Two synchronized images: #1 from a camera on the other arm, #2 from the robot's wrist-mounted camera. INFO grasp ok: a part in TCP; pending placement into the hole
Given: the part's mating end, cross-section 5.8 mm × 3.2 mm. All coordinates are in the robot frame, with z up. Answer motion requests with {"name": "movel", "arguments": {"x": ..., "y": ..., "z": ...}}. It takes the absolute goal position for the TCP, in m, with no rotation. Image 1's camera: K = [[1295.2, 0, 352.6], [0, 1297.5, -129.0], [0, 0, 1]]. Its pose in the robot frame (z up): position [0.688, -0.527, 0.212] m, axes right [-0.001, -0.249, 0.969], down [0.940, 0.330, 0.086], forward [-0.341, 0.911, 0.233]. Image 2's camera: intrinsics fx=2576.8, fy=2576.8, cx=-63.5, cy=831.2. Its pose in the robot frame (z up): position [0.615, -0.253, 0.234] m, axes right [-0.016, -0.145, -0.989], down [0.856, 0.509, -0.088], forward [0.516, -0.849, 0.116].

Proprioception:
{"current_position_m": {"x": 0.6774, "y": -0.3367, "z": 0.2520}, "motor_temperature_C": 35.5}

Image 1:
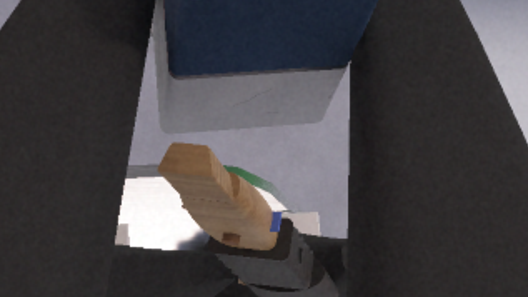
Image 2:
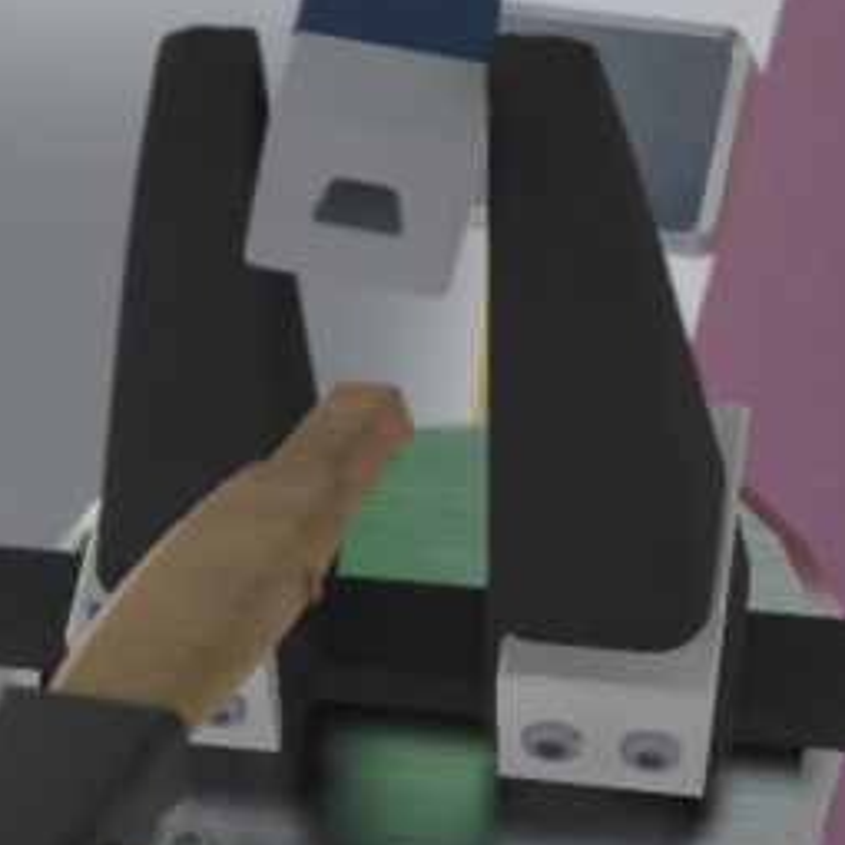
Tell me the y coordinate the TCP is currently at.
-0.3367 m
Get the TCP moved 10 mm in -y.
{"name": "movel", "arguments": {"x": 0.6774, "y": -0.3467, "z": 0.2520}}
